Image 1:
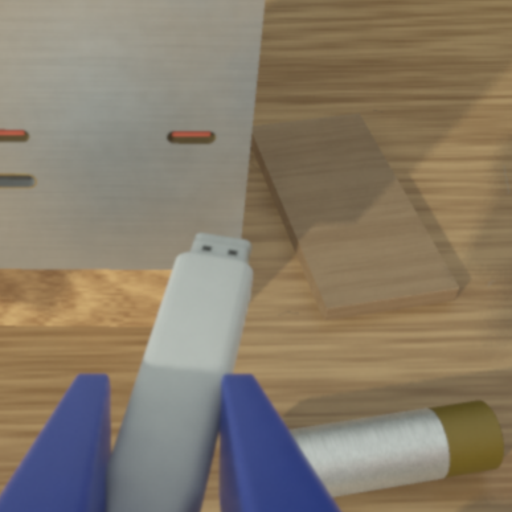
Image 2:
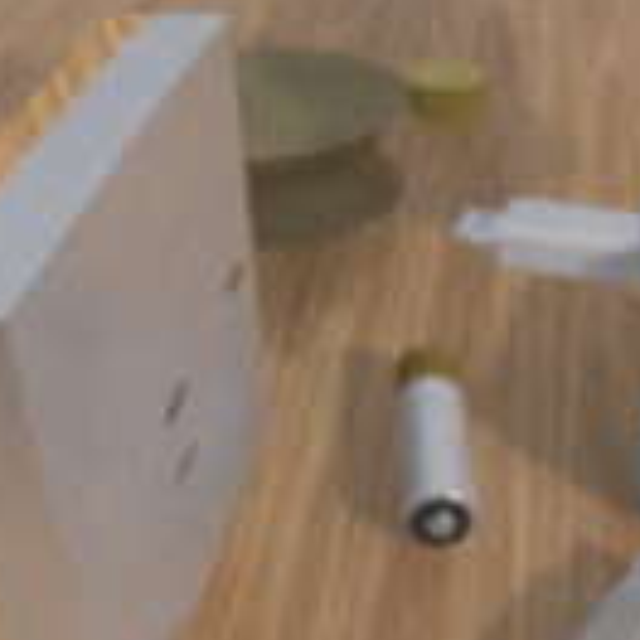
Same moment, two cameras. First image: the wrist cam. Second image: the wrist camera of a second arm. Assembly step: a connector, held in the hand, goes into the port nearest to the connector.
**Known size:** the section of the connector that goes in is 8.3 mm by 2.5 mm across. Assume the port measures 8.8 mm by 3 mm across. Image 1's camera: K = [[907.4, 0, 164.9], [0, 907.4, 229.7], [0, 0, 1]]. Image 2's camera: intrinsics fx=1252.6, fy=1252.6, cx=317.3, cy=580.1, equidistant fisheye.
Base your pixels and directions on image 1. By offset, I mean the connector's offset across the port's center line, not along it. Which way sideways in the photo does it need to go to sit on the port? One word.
left
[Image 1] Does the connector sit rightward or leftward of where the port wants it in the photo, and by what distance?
Rightward, 4.3 mm
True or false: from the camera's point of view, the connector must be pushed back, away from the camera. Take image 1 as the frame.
True
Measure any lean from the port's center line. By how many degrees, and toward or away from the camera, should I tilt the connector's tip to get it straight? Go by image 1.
5 degrees, toward the camera.
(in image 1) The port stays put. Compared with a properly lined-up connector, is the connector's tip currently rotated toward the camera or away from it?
The tip is rotated 5° away from the camera.
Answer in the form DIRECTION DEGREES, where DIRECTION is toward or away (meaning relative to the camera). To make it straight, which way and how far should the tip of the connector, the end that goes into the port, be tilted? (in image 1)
toward 5
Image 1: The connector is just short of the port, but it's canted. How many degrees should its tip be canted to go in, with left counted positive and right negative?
+13°
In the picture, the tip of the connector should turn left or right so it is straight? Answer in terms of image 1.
left
